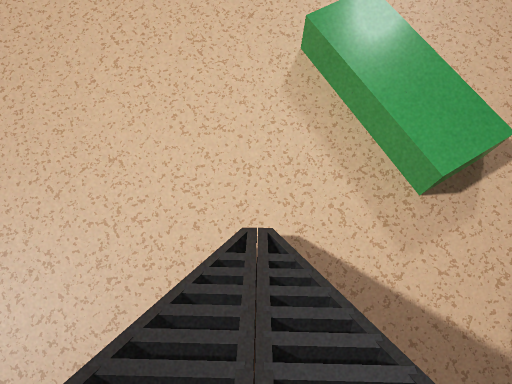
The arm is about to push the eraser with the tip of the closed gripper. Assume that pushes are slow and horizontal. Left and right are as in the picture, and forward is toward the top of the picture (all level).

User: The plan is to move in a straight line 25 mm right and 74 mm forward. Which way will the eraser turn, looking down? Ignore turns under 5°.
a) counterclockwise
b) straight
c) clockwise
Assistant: c

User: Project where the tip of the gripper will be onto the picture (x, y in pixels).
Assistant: (334, 14)

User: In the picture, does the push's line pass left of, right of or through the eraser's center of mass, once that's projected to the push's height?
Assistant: Left of it

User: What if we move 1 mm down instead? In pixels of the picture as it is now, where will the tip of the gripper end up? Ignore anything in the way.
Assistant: (257, 246)

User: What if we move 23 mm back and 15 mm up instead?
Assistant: (257, 354)
